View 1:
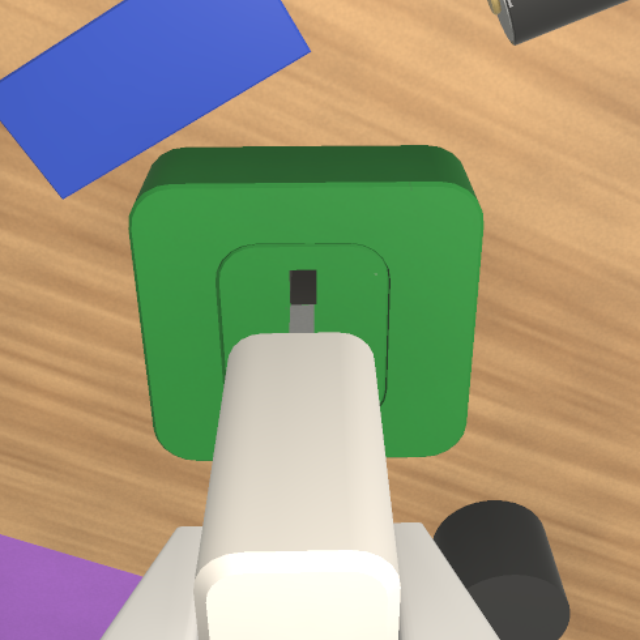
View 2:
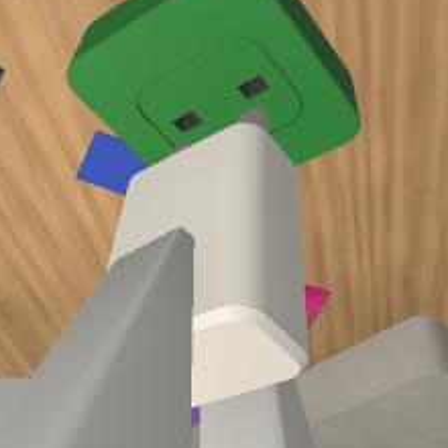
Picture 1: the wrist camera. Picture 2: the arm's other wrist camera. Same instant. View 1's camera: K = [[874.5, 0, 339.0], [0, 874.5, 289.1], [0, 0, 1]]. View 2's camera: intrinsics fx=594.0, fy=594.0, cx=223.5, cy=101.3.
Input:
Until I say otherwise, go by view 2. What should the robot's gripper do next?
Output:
It's lined up and straight, so slide it straight in.
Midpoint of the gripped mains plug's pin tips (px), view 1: (303, 372)
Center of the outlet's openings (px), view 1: (304, 338)
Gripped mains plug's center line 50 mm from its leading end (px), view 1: (300, 590)
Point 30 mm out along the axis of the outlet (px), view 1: (302, 437)
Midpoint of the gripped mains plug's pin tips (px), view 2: (216, 133)
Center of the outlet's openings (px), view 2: (219, 105)
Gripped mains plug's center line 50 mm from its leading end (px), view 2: (199, 304)
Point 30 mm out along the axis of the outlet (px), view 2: (211, 184)
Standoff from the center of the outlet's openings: 11.5 mm
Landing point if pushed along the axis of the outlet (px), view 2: (219, 105)
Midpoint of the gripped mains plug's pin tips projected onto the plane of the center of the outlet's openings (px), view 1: (304, 338)
